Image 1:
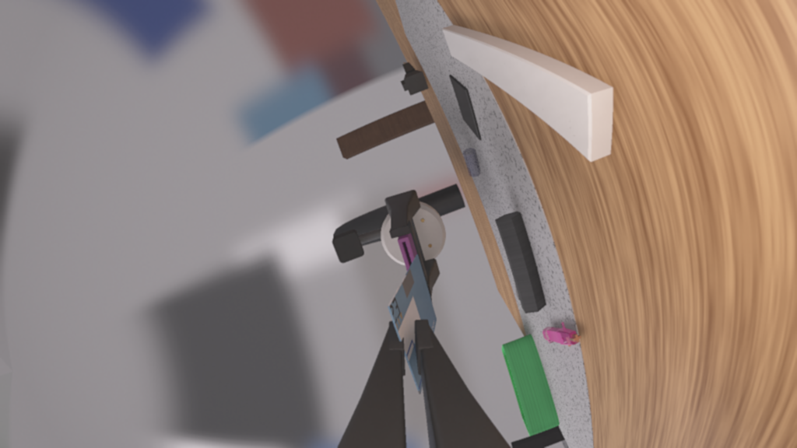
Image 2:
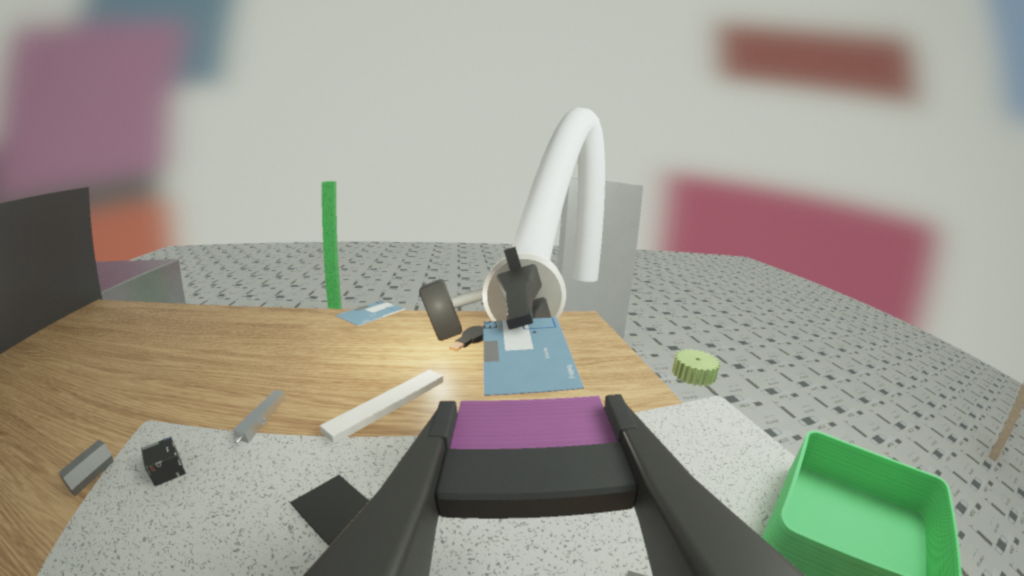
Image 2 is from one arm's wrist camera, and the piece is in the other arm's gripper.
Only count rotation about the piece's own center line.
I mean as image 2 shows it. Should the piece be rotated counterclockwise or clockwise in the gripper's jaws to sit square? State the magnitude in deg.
Counterclockwise, 15 degrees
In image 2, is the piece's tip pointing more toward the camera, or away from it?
Toward
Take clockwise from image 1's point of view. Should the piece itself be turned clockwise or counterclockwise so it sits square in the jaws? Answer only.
Clockwise
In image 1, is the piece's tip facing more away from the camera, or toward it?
Away
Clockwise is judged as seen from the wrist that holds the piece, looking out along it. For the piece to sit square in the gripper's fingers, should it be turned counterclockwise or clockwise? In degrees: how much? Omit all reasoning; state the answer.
Clockwise, 15 degrees
